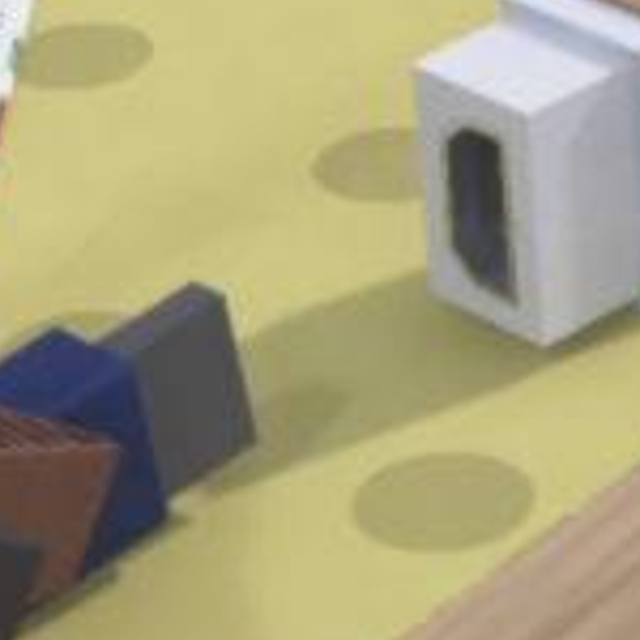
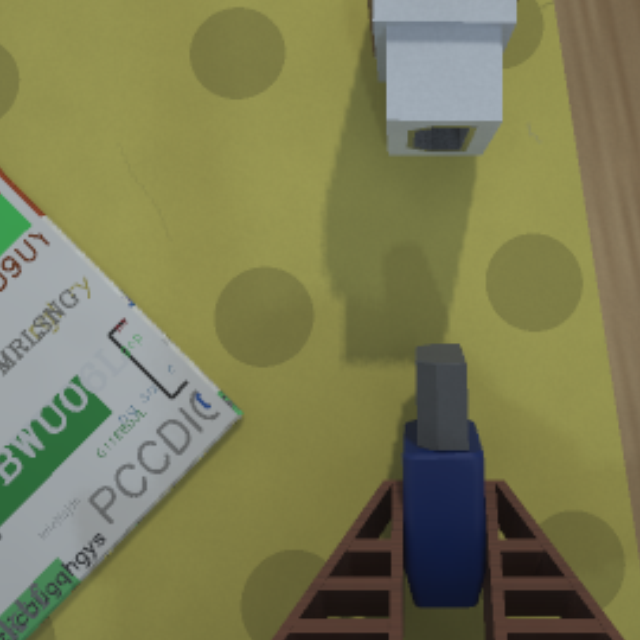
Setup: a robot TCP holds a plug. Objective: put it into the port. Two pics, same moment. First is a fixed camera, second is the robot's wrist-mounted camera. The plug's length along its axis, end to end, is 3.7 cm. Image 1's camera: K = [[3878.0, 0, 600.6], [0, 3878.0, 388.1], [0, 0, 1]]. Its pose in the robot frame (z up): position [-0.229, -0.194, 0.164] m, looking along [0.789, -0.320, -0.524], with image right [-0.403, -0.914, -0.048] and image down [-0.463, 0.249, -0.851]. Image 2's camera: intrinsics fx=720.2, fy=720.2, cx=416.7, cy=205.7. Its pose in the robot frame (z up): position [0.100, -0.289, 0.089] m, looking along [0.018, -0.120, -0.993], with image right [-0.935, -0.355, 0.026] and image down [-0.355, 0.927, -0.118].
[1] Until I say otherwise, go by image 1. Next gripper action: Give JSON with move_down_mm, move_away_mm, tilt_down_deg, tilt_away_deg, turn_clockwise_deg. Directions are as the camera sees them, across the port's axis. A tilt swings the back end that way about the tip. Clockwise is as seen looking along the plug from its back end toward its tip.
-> {"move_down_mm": -1.5, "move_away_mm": -1.1, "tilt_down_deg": -5, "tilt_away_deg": -2, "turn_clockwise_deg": 2}
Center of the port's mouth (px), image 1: (477,206)
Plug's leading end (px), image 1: (217,355)
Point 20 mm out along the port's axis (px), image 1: (332,279)
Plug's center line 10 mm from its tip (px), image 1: (141,405)
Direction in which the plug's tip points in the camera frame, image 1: [0.69, -0.49, 0.54]
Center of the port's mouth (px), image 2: (439,139)
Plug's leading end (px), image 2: (439,352)
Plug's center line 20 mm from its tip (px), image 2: (442,474)
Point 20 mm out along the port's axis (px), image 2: (439,258)
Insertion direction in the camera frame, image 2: [0.00, -0.99, 0.12]
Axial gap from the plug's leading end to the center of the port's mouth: 35 mm
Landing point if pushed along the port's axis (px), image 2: (438,142)
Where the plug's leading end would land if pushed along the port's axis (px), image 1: (478,222)
